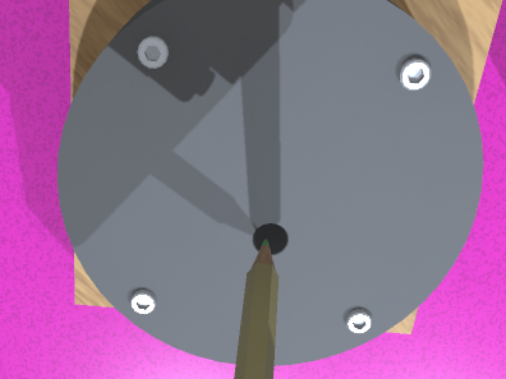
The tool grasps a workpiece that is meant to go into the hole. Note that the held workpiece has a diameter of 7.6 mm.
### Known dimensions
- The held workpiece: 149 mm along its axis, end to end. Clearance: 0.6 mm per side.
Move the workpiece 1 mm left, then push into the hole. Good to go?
No. That move goes the wrong way. Swing the workpiece's back end 5° right and 5° to the near side, pivoting on its leading end. Shift the workpiece 1 mm right. Then push it straight in.
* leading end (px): (265,240)
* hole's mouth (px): (270,239)
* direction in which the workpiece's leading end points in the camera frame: [0.13, -0.56, 0.82]
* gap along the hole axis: 0 mm
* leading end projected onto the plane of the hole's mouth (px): (265,240)
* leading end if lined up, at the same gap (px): (270,239)
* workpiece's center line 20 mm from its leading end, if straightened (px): (268,280)
